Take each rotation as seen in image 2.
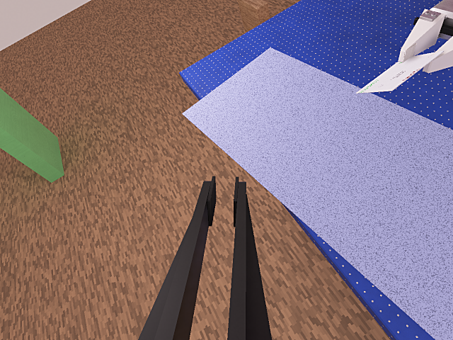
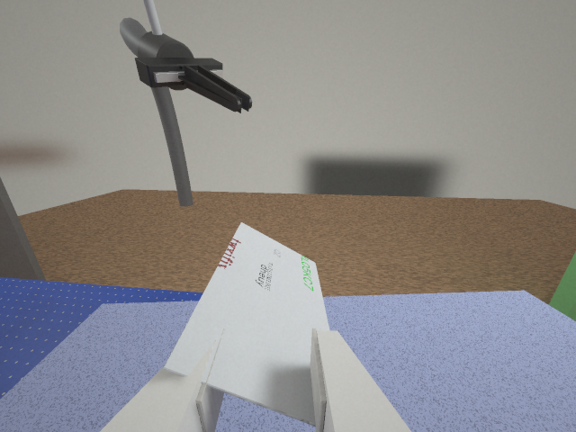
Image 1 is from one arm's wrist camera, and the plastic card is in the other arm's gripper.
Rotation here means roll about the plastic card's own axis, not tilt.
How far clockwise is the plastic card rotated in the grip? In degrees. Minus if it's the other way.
+31.9
